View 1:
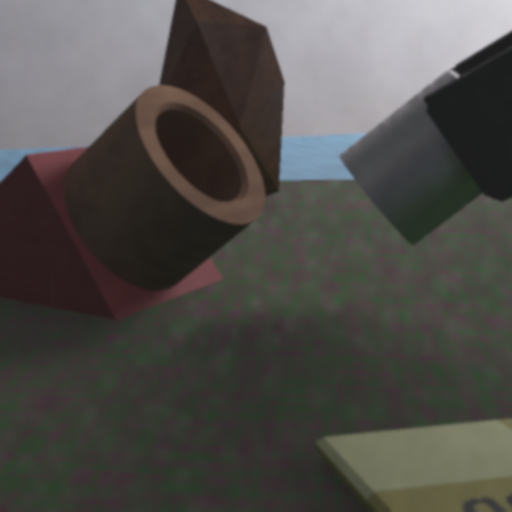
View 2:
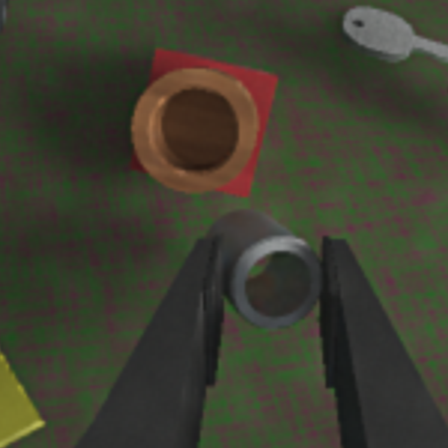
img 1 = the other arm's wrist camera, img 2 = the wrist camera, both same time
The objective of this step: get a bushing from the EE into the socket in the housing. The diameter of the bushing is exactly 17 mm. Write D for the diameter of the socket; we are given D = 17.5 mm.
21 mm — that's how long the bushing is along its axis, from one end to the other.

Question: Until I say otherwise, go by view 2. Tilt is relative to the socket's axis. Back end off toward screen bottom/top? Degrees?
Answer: Toward screen bottom, 2°

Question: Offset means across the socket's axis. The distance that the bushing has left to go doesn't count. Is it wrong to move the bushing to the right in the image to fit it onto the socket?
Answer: Yes

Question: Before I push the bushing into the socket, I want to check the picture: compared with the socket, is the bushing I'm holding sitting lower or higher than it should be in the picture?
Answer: lower

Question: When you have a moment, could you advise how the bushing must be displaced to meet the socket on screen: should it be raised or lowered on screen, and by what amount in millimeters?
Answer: Raised, 23 mm

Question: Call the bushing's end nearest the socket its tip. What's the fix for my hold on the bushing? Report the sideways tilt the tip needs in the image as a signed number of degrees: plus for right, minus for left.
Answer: 19°

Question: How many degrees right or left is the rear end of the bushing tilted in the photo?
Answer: 19° right.
